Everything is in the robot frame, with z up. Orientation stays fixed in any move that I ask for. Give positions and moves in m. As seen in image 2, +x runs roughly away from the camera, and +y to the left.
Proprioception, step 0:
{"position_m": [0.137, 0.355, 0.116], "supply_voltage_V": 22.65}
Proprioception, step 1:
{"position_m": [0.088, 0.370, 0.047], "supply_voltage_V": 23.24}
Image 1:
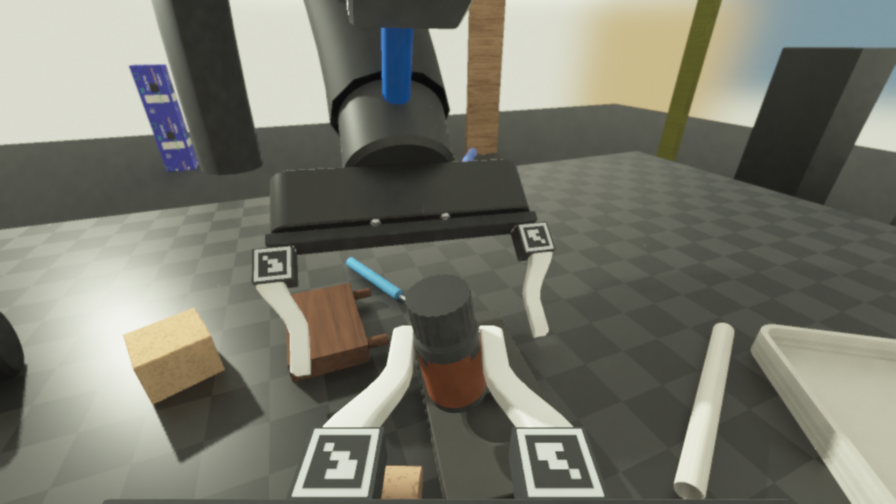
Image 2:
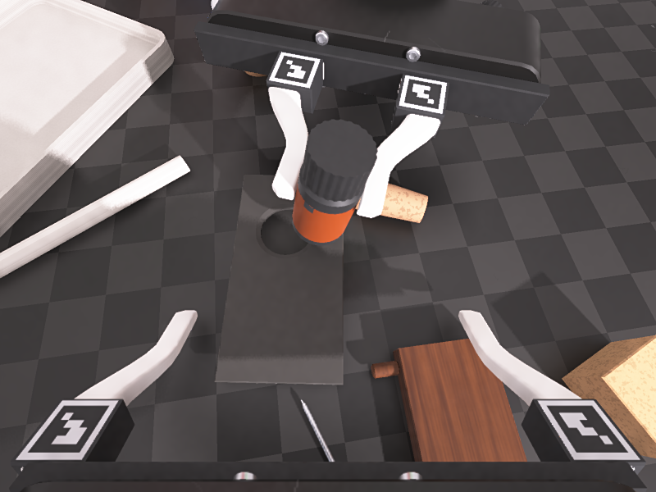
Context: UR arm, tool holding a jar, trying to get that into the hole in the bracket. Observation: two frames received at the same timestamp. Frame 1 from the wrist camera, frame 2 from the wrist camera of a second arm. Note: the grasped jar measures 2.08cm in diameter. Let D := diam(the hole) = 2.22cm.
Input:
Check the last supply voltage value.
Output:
23.24 V
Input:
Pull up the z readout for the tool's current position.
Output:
0.047
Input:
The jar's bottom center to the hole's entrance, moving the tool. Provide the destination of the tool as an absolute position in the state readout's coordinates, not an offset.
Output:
[0.092, 0.384, 0.034]
